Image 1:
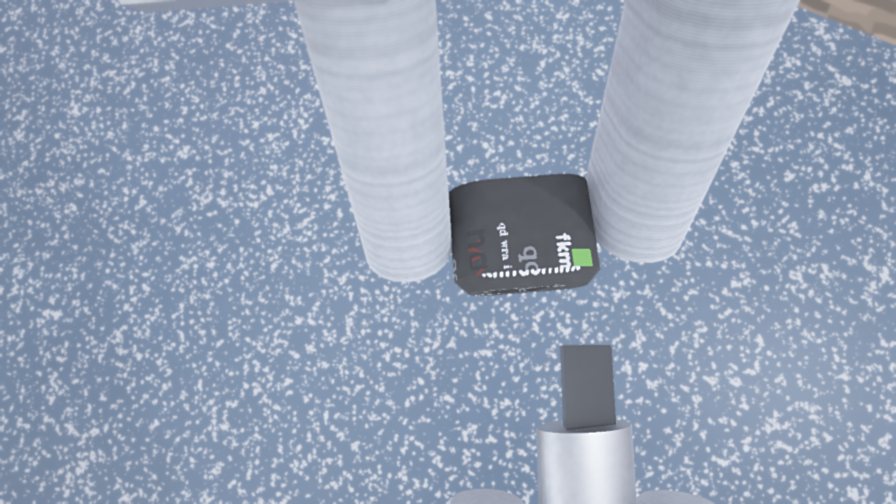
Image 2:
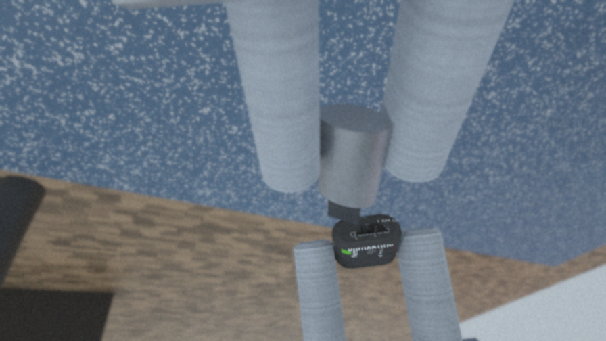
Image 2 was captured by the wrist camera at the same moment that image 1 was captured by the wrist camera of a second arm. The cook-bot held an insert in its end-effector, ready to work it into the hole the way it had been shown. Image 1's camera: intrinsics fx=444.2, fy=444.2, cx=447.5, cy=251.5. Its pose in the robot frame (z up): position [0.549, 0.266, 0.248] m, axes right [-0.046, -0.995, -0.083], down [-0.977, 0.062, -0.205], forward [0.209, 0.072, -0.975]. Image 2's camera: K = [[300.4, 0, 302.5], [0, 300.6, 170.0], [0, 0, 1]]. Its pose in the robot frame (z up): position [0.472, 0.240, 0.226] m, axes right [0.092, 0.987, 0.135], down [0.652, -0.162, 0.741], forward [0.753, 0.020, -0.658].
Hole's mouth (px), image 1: (517, 290)
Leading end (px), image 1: (581, 344)
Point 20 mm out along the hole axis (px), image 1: (533, 429)
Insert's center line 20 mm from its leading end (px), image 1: (588, 490)
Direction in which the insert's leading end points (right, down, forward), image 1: [0.00, -0.98, 0.17]
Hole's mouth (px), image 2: (371, 228)
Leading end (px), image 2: (344, 216)
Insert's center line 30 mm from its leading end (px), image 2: (351, 140)
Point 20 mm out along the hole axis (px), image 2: (374, 191)
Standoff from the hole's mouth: 8.8 mm
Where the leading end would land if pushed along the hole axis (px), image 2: (344, 231)
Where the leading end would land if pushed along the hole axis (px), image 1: (572, 286)
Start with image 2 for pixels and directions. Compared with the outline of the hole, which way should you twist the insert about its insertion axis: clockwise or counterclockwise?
Twist it counterclockwise.
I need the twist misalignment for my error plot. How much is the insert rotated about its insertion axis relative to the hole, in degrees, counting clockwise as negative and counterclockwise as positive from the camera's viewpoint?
-27°
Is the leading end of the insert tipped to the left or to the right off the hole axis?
Left
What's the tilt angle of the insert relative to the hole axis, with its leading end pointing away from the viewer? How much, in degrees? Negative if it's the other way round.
-4
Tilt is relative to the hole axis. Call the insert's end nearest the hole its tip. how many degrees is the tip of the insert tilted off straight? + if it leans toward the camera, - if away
+4°
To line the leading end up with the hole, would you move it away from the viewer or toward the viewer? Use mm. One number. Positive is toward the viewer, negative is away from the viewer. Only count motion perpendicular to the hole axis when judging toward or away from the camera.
-1.8
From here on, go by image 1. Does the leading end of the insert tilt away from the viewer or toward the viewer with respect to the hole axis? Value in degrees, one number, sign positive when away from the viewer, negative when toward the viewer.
-2
